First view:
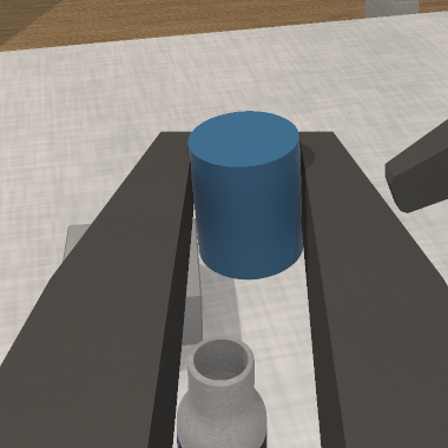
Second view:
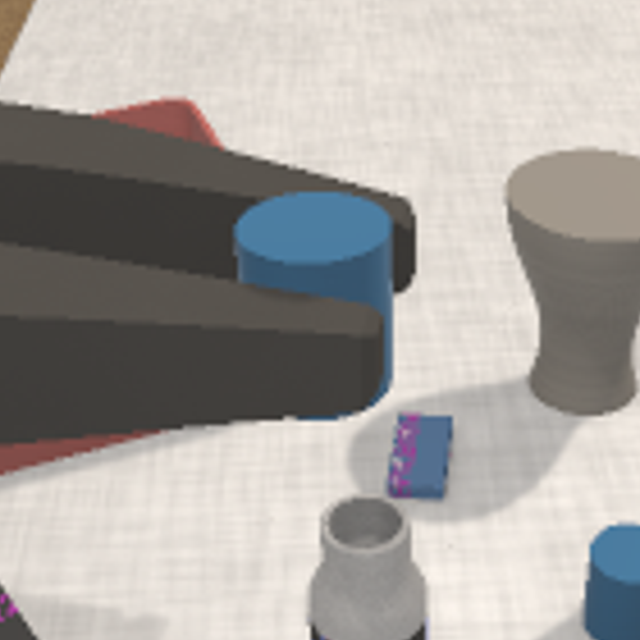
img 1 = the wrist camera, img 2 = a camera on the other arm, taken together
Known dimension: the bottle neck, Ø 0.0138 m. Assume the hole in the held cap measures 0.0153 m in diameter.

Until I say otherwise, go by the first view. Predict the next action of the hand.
Tilt the held cap's back end 3° right, pivoting on its leading end. Shift the held cap 6.1 mm left and 4.2 mm away from the camera. Then push it straight on.

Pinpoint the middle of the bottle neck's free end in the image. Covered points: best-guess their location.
x=220, y=359

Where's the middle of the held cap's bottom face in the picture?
x=251, y=246

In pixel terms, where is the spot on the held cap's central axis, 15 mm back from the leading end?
x=246, y=177

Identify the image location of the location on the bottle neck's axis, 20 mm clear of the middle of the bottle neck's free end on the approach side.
x=219, y=280

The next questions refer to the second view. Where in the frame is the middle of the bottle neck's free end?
x=364, y=522

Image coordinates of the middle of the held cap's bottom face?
x=319, y=380

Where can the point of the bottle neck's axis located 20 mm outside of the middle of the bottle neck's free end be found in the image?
x=360, y=419

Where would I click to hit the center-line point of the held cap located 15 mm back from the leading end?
x=315, y=283

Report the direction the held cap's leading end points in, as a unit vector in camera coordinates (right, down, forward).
[0.01, 0.77, 0.63]

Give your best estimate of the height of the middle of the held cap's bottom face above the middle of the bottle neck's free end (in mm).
31.2

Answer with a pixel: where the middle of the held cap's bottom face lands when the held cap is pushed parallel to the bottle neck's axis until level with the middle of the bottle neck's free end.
x=330, y=547

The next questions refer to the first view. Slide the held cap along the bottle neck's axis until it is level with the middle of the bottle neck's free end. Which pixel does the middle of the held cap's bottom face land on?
x=251, y=374

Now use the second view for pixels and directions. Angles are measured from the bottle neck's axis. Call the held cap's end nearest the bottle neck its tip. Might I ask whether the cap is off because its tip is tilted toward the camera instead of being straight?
Yes
